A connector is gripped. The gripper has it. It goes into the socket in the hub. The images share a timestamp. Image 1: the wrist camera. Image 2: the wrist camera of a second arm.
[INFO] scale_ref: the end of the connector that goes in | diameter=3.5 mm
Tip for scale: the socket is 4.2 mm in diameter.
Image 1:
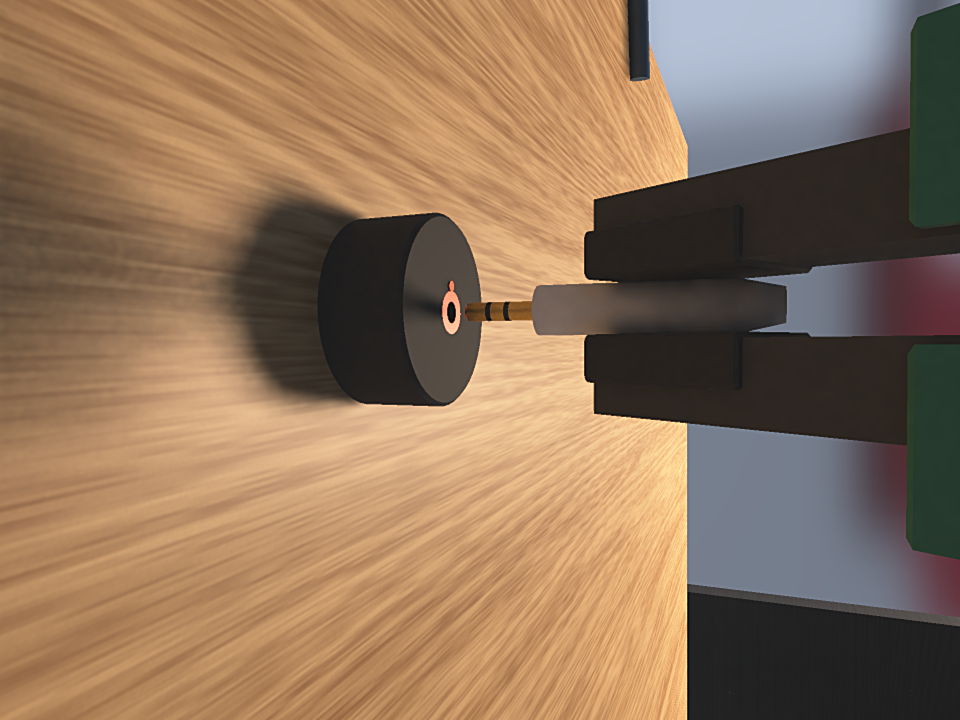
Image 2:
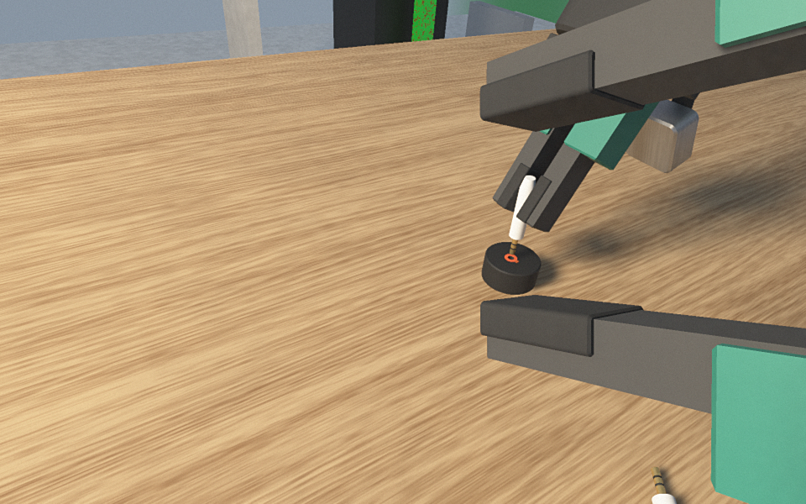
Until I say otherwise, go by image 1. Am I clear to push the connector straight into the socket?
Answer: Yes. It's lined up and straight, so slide it straight in.
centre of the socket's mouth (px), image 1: [451, 312]
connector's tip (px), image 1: [467, 312]
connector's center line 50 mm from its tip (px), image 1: [755, 305]
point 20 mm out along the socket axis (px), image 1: [553, 309]
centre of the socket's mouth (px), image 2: [510, 257]
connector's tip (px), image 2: [511, 253]
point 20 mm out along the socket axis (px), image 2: [517, 232]
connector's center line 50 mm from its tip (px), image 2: [528, 184]
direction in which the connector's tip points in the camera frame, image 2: [-0.06, 0.80, 0.59]
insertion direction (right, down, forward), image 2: [-0.07, 0.80, 0.59]
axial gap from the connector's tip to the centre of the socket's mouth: 3.3 mm
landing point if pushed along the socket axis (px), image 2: [510, 257]
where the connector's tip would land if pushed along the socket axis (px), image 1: [451, 312]
